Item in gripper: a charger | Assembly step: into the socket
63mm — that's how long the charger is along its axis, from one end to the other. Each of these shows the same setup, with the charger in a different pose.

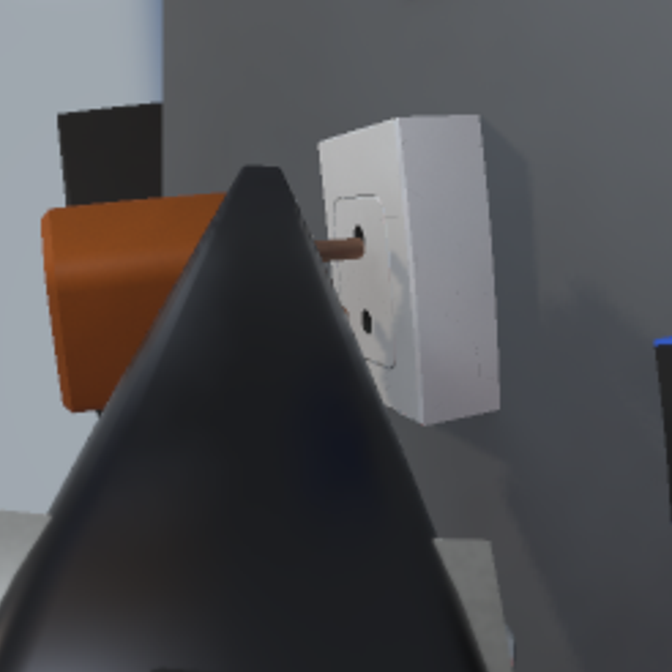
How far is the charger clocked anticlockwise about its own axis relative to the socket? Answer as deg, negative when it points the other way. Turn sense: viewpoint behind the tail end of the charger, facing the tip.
-37

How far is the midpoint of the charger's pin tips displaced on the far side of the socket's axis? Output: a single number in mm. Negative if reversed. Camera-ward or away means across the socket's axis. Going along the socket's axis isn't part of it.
-6.8

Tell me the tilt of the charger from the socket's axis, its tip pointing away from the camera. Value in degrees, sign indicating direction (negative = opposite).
0

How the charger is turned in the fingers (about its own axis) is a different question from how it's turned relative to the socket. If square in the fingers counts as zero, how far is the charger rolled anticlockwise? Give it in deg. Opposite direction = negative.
-6
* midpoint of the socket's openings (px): (363, 280)
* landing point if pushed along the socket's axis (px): (375, 279)
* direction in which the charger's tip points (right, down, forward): [0.97, -0.12, 0.21]

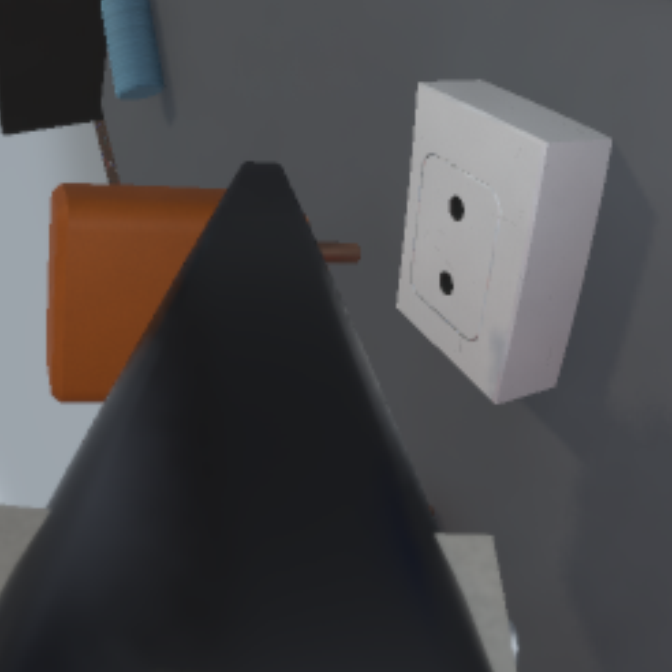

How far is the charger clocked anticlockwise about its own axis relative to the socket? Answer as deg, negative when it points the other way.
8

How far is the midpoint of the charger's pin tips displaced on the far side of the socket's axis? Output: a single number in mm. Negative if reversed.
2.5

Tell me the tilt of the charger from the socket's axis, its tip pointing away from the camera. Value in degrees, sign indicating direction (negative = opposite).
1

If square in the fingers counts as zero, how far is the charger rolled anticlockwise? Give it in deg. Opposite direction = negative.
15
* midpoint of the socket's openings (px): (451, 246)
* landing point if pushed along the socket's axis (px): (450, 276)
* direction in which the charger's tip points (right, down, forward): [0.96, -0.01, 0.30]

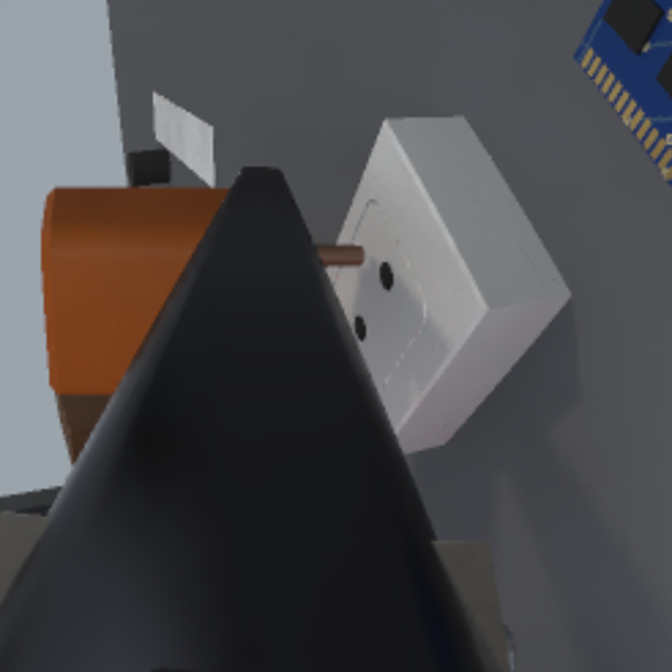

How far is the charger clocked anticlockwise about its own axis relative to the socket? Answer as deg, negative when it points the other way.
19

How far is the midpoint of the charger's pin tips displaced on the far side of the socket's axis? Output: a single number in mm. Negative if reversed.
2.6

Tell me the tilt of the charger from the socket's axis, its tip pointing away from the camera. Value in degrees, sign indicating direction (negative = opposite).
-6

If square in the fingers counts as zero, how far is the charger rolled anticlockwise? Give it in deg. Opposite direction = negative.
0
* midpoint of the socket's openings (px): (372, 303)
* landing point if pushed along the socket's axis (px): (365, 291)
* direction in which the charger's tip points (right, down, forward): [0.99, -0.01, 0.16]

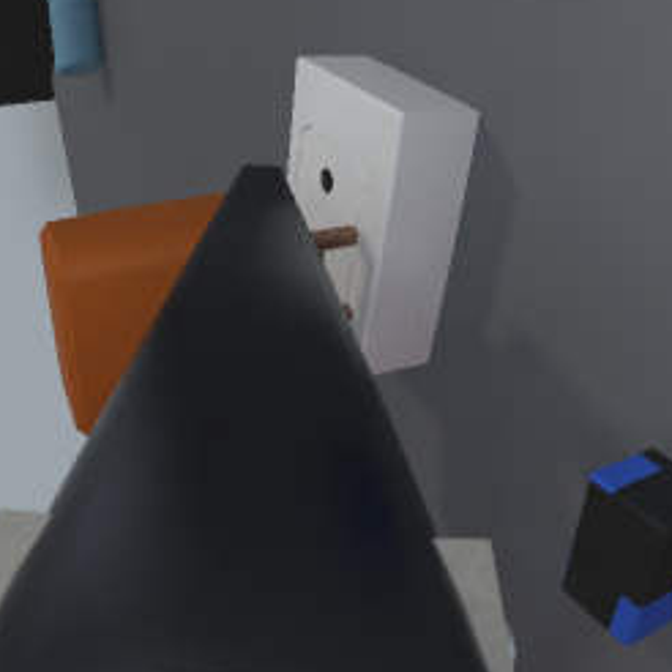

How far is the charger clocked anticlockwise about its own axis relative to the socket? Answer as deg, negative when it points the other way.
2

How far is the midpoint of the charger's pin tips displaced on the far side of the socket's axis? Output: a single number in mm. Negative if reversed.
-11.3

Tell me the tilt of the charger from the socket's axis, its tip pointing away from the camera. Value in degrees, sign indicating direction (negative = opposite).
-2

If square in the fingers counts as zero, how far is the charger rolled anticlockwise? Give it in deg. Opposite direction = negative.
7
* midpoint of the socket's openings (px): (322, 218)
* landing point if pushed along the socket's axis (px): (354, 274)
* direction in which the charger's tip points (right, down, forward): [0.94, -0.20, 0.28]

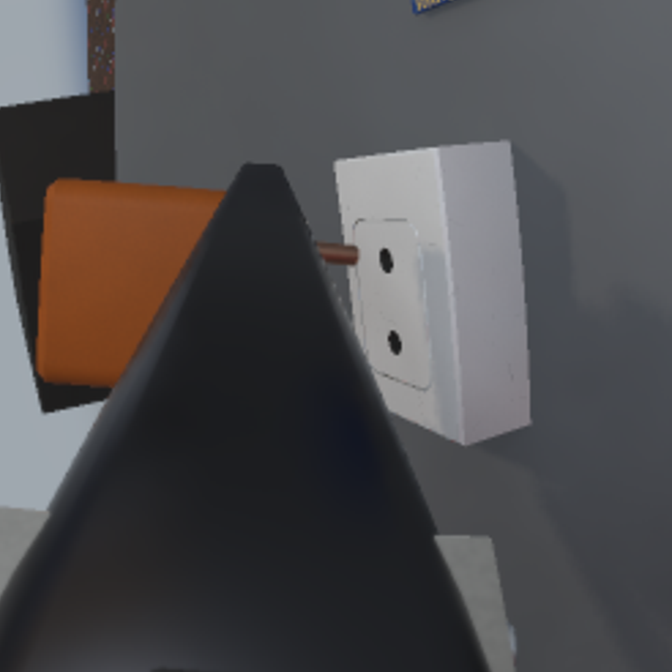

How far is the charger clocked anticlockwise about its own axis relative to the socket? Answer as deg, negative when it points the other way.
-1

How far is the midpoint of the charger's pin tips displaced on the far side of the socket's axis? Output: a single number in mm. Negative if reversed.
-7.6

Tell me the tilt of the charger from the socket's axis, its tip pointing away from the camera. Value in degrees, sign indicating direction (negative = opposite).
-11

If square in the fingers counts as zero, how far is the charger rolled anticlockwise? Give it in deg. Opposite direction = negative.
29
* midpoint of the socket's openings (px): (390, 302)
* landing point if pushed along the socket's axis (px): (405, 290)
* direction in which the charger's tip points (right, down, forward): [0.99, 0.07, 0.10]

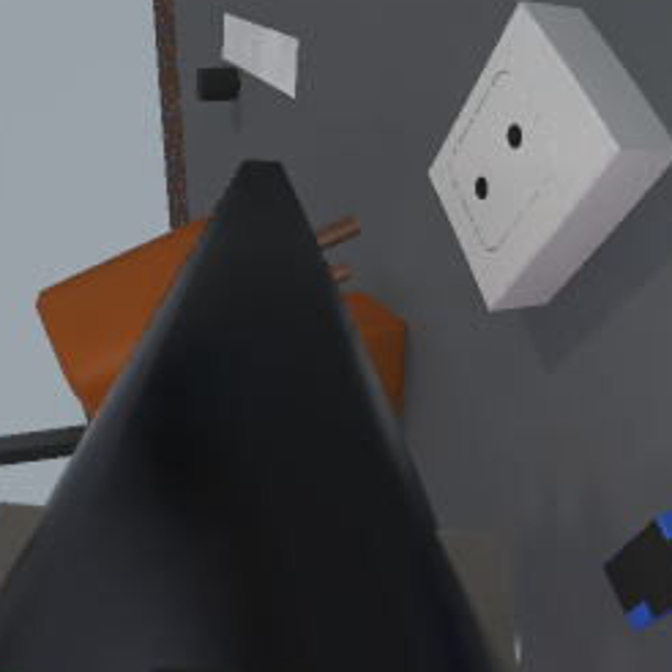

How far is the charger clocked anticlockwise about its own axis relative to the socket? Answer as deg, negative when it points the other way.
-2

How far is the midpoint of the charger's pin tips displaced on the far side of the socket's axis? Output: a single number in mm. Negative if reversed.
-3.3

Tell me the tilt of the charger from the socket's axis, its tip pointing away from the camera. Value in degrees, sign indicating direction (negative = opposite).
-3

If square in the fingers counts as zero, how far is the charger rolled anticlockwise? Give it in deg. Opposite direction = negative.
-23
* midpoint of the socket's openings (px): (497, 163)
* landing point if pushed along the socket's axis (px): (510, 235)
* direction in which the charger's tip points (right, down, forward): [0.90, -0.42, 0.13]

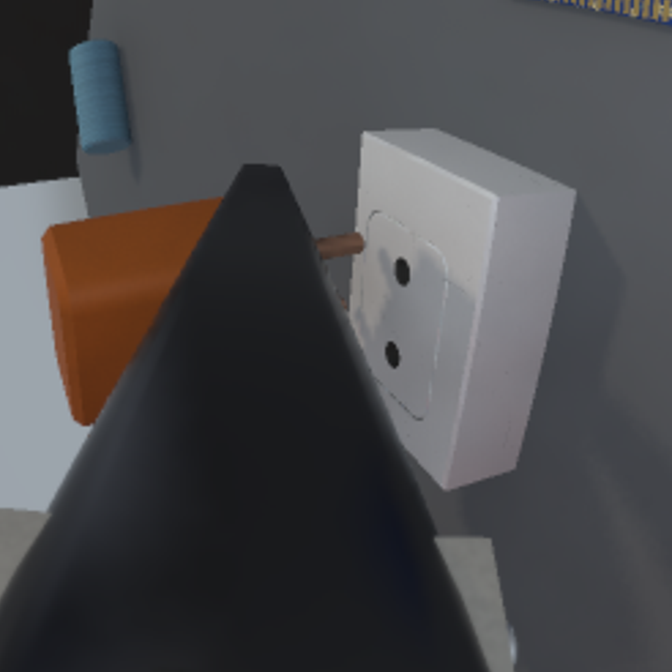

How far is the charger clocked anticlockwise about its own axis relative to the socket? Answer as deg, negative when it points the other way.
-21

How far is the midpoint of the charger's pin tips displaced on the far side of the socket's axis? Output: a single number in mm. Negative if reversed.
10.9

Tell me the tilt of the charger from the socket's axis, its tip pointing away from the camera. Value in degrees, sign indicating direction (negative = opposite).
-1

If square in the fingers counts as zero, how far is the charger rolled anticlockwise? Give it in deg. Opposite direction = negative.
-10
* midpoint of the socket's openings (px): (397, 314)
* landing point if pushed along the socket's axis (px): (364, 273)
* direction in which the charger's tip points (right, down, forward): [0.94, -0.20, 0.28]

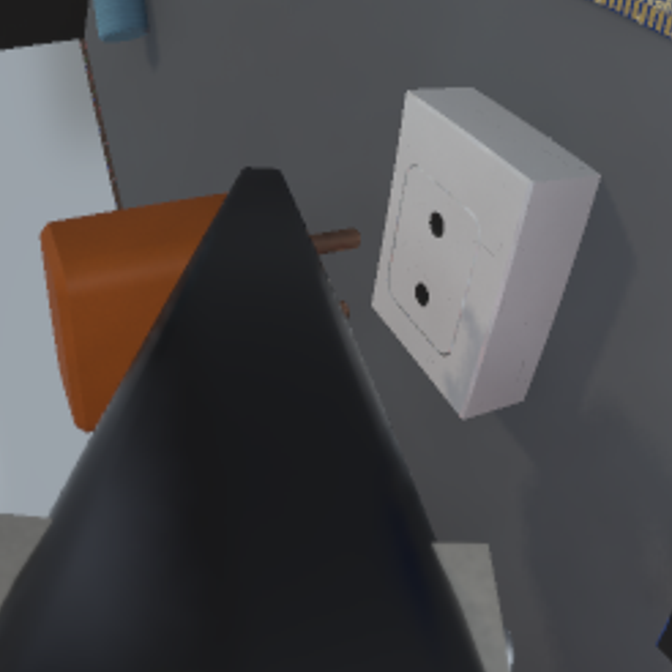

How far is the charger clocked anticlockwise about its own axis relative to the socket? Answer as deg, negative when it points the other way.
0

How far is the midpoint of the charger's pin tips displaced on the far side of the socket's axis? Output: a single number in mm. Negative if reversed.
0.0

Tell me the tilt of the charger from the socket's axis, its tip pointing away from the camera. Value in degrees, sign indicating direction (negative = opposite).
0

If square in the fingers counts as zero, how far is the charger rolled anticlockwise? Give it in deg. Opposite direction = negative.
0
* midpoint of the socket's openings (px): (429, 260)
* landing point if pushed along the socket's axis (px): (429, 260)
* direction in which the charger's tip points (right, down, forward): [0.94, -0.20, 0.28]
